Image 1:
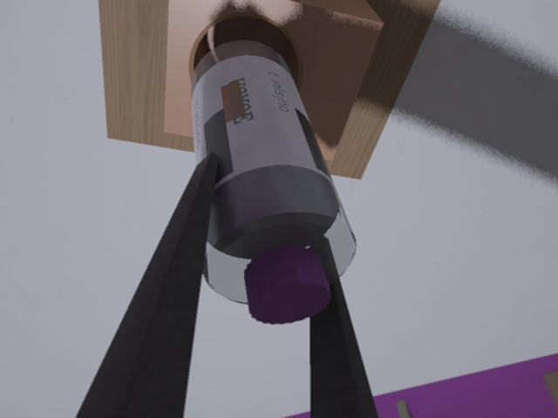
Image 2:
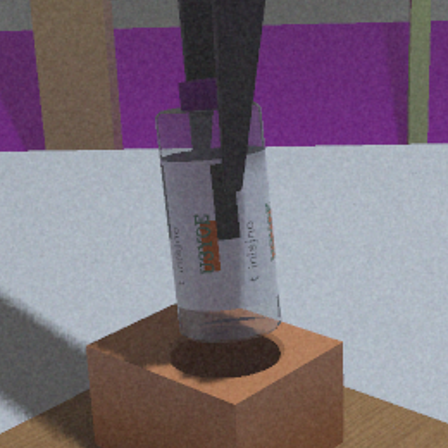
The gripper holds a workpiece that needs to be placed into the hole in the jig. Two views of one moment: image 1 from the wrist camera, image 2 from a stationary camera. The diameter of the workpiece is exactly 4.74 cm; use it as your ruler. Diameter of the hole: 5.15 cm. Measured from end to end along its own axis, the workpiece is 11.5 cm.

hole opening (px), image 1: x=246, y=73
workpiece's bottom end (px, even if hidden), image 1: x=241, y=87
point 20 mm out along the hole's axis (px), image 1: x=245, y=91
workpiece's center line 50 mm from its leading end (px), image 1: x=257, y=156
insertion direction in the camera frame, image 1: [-0.04, -0.66, 0.75]
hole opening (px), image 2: x=225, y=350
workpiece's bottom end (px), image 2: x=231, y=329
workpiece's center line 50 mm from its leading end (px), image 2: x=220, y=223
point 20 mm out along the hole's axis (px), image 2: x=223, y=311
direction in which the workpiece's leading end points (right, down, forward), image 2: [0.10, 0.97, 0.23]
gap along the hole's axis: 10.2 mm
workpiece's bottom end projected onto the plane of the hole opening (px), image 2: x=232, y=349
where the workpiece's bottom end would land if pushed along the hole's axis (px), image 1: x=242, y=79
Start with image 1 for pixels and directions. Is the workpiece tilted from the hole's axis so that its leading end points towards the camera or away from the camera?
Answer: towards
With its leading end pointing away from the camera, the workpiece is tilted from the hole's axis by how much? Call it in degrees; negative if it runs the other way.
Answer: -6
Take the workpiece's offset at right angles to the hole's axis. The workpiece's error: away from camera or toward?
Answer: Away from the camera.
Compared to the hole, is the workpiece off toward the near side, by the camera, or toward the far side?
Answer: Toward the far side, 2.9 mm.
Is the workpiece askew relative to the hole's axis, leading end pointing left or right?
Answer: left
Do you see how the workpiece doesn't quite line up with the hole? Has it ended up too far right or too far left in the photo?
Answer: It's ended up too far left.
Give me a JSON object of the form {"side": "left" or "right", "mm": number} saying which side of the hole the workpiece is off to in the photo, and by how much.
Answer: {"side": "left", "mm": 1.8}
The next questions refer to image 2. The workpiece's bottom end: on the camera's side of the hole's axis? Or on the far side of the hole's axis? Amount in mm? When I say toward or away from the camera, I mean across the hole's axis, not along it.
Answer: far side, 1.2 mm
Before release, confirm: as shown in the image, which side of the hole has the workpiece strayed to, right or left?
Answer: Right
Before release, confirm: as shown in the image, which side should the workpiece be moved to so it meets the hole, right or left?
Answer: Left
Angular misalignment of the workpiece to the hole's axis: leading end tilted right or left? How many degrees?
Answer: right, 3°
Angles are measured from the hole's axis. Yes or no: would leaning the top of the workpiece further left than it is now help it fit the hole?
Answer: no
